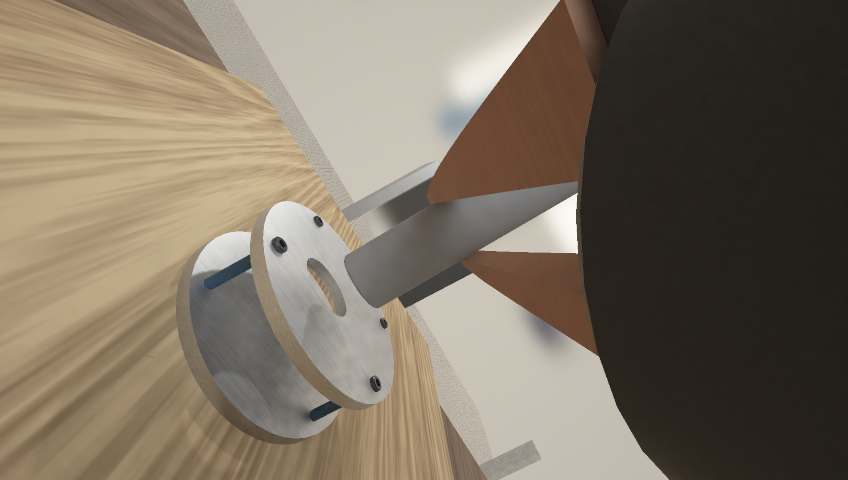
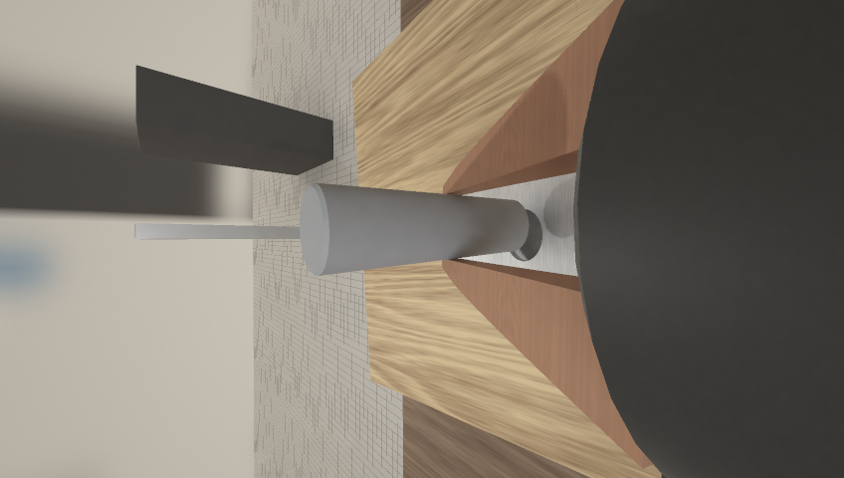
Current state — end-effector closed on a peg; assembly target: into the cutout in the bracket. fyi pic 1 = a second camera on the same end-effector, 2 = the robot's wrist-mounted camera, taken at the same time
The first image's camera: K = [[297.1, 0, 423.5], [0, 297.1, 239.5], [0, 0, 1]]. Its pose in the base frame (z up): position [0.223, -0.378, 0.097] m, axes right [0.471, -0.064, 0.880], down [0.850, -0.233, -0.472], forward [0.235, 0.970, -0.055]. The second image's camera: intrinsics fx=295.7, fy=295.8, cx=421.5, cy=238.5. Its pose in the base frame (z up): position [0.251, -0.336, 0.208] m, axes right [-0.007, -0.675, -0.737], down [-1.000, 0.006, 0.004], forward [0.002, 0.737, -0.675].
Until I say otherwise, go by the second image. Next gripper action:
Tilt the peg's rear end 2.2° up in the image, pivoting on its tip. Shift the peg 5.5 mm down in the image and 1.1 mm away from the camera. Then guide it straight in.
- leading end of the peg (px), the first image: [360, 282]
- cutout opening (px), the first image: [327, 287]
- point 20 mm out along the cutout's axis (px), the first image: [364, 267]
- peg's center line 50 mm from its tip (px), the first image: [452, 229]
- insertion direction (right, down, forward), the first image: [-0.88, 0.47, 0.06]
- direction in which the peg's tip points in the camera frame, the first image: [-0.86, 0.51, 0.05]
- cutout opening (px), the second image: [523, 235]
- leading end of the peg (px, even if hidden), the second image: [512, 225]
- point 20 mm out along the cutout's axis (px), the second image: [505, 235]
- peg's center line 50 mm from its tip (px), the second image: [454, 226]
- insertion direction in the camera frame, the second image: [0.74, 0.00, 0.68]
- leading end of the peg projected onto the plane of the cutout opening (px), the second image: [525, 226]
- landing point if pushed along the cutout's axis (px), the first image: [333, 297]
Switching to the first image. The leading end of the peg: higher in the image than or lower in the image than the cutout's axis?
lower
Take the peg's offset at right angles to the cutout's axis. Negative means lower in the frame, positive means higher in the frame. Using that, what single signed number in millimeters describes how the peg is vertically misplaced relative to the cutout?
-5.6 mm
